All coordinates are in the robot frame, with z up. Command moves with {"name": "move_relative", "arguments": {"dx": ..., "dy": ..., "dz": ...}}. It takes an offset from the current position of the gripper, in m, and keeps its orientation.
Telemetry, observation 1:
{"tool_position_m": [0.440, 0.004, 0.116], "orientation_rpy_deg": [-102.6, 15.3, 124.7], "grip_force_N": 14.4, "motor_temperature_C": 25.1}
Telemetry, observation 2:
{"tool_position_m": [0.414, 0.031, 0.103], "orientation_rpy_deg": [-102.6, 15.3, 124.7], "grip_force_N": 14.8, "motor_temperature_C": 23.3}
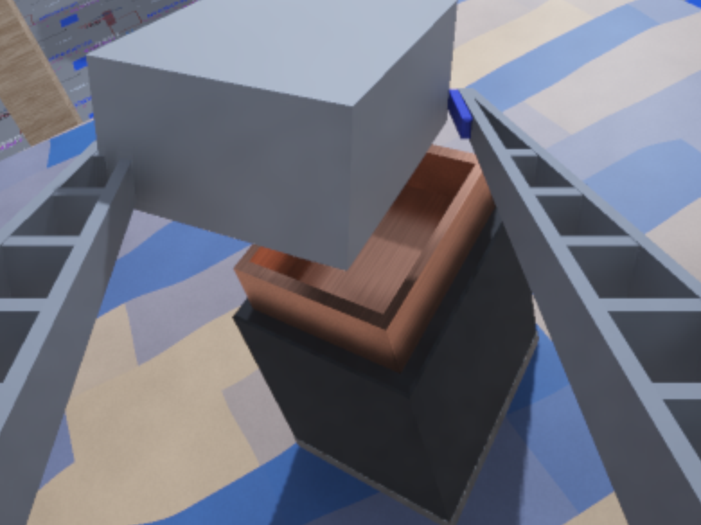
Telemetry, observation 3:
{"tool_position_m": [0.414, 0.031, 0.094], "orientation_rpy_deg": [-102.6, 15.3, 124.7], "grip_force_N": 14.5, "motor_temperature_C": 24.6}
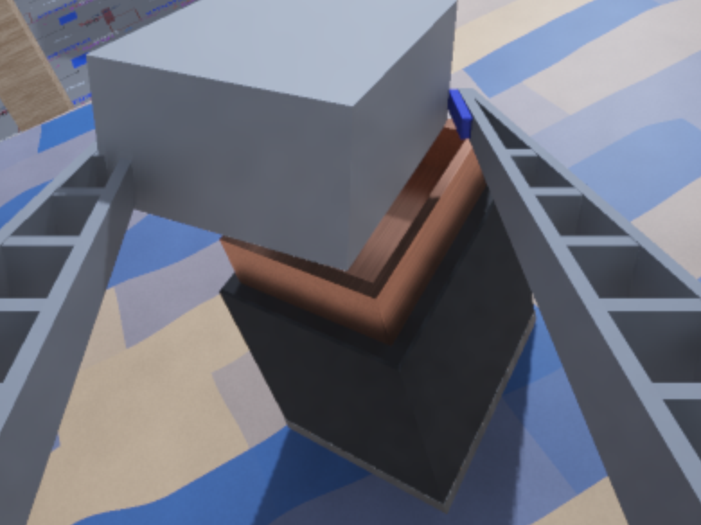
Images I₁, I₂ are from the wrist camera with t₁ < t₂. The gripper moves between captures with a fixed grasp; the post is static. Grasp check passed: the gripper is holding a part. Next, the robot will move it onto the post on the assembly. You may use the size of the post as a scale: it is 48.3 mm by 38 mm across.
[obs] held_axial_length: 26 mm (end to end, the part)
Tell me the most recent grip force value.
14.5 N
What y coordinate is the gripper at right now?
0.031 m
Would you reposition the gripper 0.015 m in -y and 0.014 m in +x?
{"name": "move_relative", "arguments": {"dx": 0.014, "dy": -0.015, "dz": 0.000}}
